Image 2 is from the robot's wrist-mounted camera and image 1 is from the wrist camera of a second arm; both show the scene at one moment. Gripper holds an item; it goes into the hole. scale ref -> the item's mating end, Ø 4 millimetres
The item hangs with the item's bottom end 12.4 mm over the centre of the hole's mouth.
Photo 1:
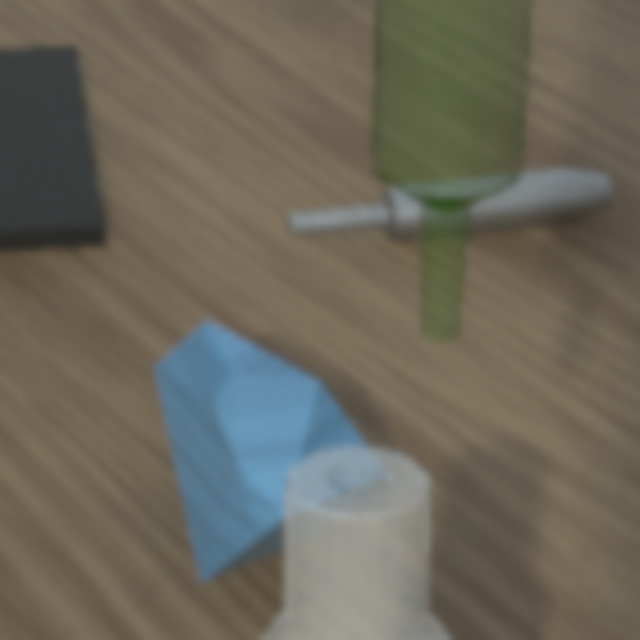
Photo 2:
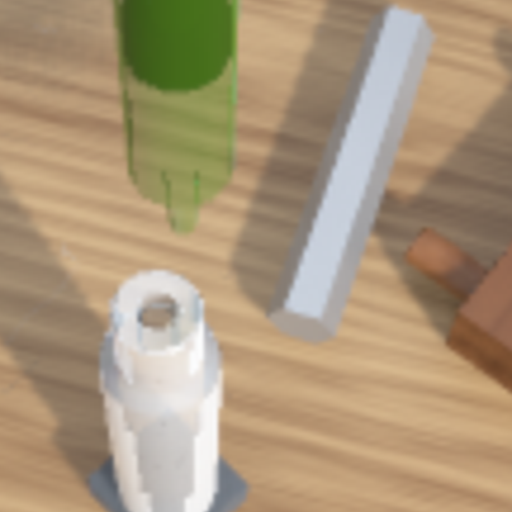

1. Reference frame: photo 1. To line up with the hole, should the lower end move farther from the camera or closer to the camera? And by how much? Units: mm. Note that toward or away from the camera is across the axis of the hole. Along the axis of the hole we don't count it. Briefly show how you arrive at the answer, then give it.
Photo 1: lower end at [440, 334], hole at [357, 478]
Photo 2: lower end at [182, 223], hole at [156, 310]
Let g be the gap along the axis, d the offset away from photo 1's camera, and s the offset to the right in photo 1
s ≈ 6.7 mm
In photo 1 it looks 12.0 mm out along the axis: 0.87 g + 0.49 d - 0.01 s = 12.0
In photo 2 it looks 3.8 mm across the axis (right is positive): -0.61 d + 0.79 s = 3.8
Solving: g = 12.5 mm, d = 2.4 mm
So: 2.4 mm closer
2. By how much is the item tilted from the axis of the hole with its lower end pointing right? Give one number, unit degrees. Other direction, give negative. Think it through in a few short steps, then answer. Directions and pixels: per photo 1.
Lower end at [440, 334]
20 mm back along its center line: [449, 106]
If it were straight, that would be at [445, 109]
The difference has a component of 4.2 px right
At about 12.51 px/mm, that's 4.2 / 12.51 = 0.3 mm
Its rear end leans asin(0.3 / 20) = 1° that way, so its lower end points left
So: -1
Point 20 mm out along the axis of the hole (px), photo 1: [359, 261]
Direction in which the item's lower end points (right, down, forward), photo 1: [-0.02, 0.94, 0.35]
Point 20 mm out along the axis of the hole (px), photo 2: [152, 242]
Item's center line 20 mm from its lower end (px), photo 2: [179, 137]
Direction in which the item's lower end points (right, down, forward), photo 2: [0.00, 0.44, 0.90]
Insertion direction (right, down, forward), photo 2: [-0.01, 0.41, 0.91]
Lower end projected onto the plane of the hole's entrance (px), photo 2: [183, 265]
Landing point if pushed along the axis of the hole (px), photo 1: [437, 465]
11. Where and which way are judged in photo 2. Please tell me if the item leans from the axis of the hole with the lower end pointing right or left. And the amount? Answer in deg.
0°
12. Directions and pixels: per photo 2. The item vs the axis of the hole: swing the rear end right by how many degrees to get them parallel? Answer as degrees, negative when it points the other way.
0
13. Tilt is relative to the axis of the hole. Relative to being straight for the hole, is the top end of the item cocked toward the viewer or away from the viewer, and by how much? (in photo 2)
Away from the viewer, 2°
